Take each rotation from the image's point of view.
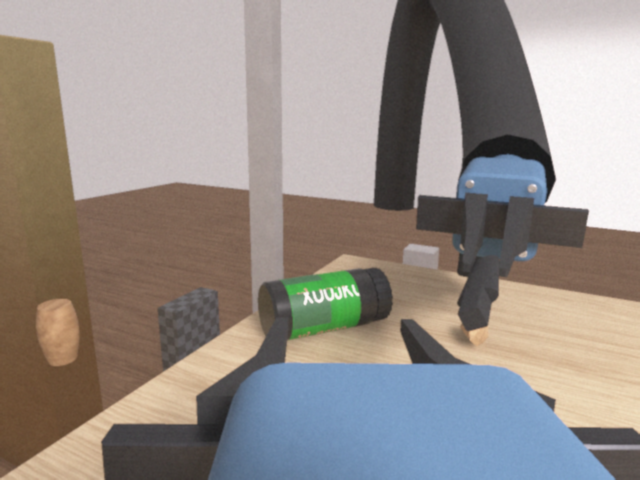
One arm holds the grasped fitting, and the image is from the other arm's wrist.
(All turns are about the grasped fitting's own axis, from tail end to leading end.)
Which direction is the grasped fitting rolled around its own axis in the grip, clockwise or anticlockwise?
Anticlockwise

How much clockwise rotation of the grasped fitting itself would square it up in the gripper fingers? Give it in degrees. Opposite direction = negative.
+30
